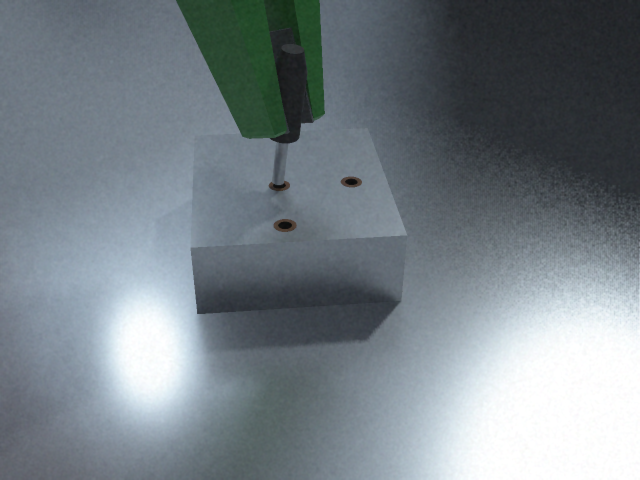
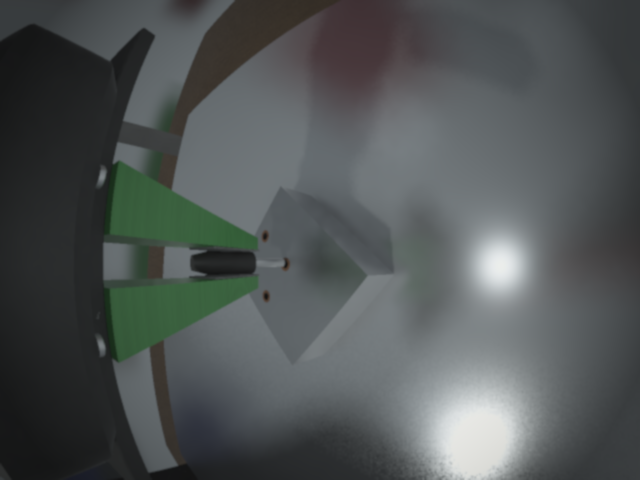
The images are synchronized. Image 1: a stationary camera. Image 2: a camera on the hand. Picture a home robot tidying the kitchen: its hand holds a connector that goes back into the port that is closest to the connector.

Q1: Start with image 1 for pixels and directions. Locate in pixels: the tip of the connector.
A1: (277, 183)
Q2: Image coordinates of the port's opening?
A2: (279, 185)
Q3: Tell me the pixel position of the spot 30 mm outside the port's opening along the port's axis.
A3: (277, 100)
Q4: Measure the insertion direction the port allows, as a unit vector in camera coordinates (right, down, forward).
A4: [-0.01, 0.82, 0.57]
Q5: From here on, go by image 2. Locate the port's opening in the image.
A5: (285, 264)
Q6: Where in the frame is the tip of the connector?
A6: (283, 262)
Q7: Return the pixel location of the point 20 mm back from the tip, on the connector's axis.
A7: (247, 262)
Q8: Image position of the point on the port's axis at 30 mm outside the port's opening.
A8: (233, 262)
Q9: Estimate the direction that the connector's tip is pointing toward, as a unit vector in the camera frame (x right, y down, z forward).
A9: [0.75, 0.04, 0.67]
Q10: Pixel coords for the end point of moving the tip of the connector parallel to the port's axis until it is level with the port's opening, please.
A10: (285, 262)
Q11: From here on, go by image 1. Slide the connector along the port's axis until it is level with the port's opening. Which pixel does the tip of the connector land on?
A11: (277, 186)
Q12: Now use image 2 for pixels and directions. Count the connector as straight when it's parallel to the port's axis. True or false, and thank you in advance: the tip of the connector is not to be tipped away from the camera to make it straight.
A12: False
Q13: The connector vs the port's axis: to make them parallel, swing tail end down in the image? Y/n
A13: no
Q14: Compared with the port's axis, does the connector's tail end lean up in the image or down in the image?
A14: down
